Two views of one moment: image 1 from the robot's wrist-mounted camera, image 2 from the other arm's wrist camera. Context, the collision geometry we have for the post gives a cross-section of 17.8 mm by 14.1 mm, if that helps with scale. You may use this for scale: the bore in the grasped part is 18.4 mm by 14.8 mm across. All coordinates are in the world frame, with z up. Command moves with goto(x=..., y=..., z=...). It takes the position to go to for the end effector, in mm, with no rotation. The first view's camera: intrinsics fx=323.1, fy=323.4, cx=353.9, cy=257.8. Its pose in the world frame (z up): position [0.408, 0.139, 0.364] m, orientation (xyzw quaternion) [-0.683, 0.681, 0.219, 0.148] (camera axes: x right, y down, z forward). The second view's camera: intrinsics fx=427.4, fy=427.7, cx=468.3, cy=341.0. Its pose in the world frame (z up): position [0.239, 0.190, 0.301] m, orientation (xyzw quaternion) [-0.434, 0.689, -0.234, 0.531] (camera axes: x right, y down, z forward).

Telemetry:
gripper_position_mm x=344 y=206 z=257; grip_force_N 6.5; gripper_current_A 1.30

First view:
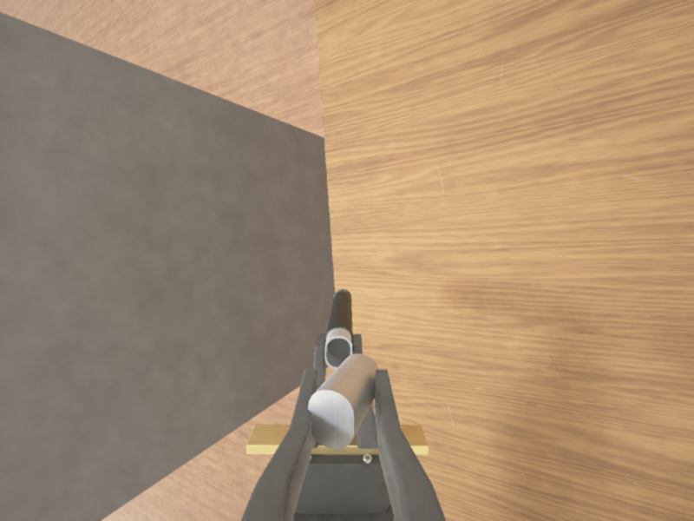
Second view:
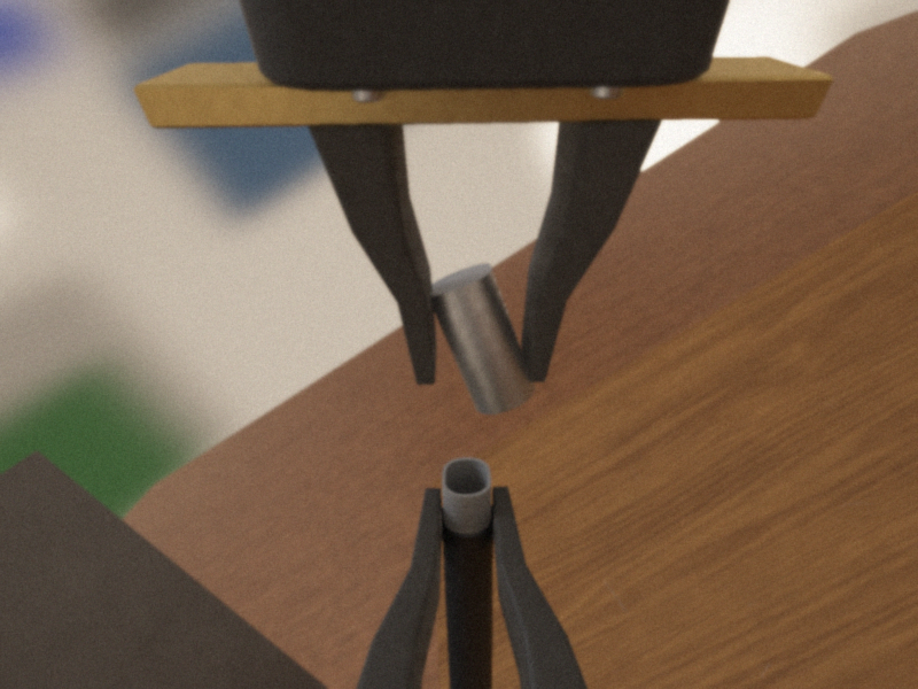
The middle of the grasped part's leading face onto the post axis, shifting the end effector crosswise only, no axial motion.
goto(x=344, y=215, z=263)
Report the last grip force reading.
6.5 N
